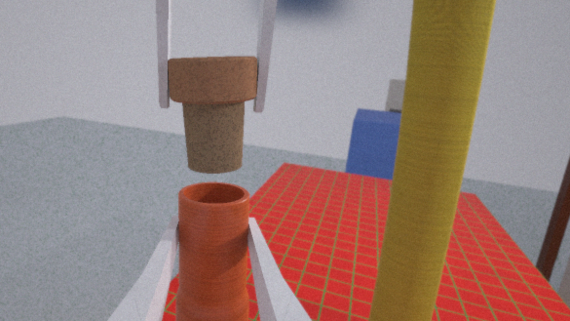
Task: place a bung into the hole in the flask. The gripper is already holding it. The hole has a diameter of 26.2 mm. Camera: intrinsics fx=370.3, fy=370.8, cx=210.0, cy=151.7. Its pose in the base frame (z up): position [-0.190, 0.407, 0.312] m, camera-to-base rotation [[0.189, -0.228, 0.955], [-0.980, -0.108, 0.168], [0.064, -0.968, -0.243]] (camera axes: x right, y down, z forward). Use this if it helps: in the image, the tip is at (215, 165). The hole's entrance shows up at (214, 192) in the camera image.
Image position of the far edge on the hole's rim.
(214, 183)
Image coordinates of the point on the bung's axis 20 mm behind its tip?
(213, 118)
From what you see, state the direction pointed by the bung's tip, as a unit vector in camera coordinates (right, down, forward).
[0.03, 0.96, 0.26]
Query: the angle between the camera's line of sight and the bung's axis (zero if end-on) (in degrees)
73
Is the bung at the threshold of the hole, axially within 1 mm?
No
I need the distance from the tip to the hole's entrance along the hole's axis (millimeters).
11.8
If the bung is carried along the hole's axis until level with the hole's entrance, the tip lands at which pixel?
(214, 191)
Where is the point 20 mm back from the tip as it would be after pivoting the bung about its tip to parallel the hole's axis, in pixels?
(215, 118)
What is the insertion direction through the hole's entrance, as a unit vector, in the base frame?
[-0.01, -0.05, -1.00]
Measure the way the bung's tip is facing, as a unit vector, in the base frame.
[0.04, -0.09, -1.00]
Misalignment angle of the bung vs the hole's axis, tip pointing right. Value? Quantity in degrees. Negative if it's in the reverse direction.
2
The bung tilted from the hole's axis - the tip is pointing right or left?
Right
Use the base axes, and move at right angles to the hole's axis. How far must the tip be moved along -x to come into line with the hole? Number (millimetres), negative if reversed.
1.9
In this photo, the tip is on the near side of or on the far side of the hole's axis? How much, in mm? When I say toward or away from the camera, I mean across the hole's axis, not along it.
1.9 mm to the far side
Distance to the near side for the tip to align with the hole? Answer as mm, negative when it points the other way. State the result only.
1.9
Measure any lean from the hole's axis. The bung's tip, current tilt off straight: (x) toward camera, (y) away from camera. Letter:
y
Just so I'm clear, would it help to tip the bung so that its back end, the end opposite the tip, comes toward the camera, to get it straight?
No
